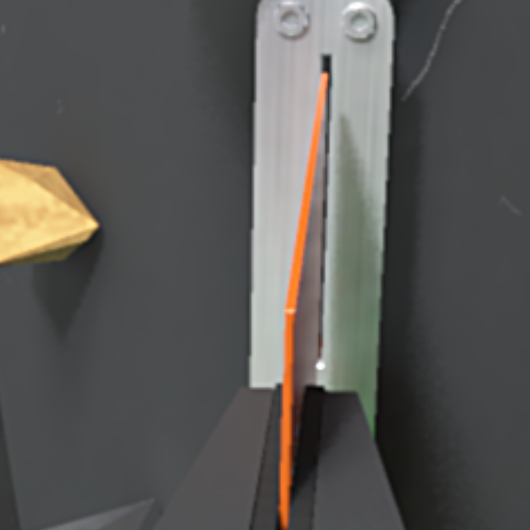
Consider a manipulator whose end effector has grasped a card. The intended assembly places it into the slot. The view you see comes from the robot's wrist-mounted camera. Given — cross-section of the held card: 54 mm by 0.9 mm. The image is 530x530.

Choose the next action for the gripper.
It's lined up and straight, so guide it straight in.
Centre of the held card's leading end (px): [319, 238]
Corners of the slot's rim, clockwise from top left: [322, 60], [332, 60], [321, 361], [312, 361]
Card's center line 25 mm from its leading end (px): [312, 303]
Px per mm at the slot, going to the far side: 5.6
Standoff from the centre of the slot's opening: 10.0 mm
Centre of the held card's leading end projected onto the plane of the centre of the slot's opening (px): [321, 215]
